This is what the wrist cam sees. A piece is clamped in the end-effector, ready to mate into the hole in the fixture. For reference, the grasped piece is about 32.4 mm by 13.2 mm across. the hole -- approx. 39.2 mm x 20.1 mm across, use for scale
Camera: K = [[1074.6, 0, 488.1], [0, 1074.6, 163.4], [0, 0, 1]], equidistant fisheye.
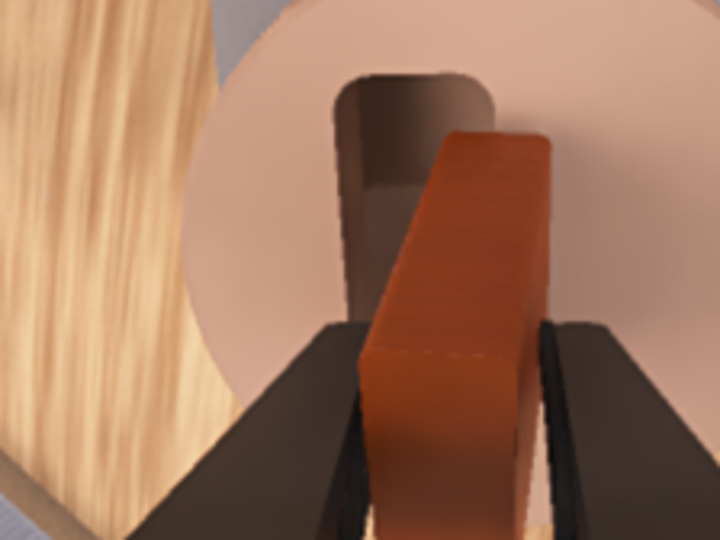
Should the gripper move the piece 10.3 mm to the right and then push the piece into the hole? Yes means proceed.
No. That move goes the wrong way. Swing the piece's tail end 6 degrees to the right and 5 degrees nearer to the camera, pivoting on its leading end. Shift the piece 10.3 mm to the left. Then push it straight in.

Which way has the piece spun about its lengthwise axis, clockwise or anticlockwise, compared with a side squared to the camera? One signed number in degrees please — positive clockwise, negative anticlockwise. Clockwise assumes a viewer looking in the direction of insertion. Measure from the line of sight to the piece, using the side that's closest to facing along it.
-11

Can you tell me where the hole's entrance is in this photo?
(418, 222)

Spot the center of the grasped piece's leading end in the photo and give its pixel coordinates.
(497, 250)

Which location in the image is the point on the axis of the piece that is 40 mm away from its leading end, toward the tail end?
(453, 449)

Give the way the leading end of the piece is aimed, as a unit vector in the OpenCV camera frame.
[0.11, -0.40, 0.91]

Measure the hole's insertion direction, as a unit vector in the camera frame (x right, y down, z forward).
[-0.01, -0.34, 0.94]

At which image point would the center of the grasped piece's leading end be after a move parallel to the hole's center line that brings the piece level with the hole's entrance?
(497, 244)

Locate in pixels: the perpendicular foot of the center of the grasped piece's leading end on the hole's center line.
(417, 228)
